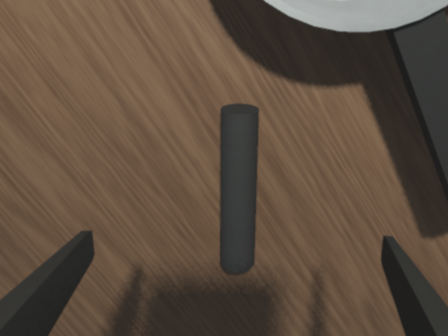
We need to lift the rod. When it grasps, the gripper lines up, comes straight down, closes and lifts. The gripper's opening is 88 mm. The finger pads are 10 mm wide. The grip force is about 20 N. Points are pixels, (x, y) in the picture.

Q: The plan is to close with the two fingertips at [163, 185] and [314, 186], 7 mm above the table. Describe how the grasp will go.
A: It's held firmly, and lifts cleanly.
